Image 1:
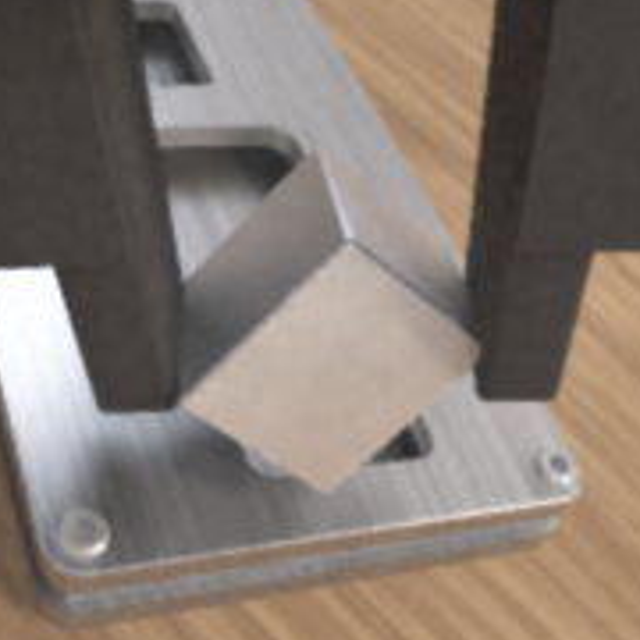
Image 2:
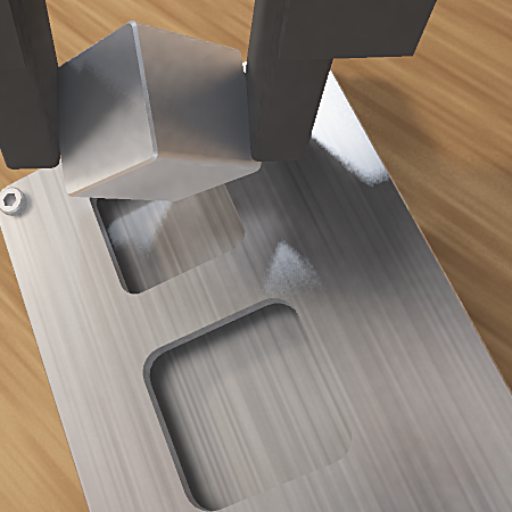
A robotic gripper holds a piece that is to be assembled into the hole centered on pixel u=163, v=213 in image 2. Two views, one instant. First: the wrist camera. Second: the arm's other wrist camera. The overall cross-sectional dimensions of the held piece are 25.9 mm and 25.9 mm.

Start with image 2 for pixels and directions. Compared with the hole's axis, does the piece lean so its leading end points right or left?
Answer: right
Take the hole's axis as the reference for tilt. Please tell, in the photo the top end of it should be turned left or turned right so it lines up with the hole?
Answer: right
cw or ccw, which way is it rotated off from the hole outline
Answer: cw
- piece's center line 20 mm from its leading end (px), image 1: [349, 295]
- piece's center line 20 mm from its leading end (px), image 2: [137, 118]
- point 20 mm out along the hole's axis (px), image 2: [134, 179]
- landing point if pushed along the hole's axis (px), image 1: [229, 443]
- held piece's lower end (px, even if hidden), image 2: [205, 128]
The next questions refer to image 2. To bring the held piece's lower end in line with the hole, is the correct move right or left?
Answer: left
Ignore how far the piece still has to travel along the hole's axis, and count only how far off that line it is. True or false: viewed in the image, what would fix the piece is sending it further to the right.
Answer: False
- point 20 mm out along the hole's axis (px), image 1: [356, 296]
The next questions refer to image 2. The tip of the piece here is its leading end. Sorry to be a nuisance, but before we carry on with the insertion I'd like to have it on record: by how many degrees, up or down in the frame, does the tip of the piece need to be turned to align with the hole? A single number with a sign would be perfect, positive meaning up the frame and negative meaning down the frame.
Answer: -13°
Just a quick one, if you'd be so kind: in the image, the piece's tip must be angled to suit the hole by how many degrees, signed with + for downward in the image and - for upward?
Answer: +13°
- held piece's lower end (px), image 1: [246, 393]
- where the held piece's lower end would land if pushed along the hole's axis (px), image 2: [217, 150]
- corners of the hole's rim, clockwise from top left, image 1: [194, 322], [369, 309], [441, 456], [255, 480]
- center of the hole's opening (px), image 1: [317, 388]
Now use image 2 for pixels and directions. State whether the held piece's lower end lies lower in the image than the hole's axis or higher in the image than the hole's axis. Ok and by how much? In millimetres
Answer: higher, 13.7 mm
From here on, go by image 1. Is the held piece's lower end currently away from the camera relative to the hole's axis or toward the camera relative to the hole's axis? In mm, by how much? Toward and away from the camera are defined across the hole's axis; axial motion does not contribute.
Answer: toward, 16.4 mm
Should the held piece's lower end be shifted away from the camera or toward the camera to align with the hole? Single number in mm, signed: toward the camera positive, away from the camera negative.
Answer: -16.4
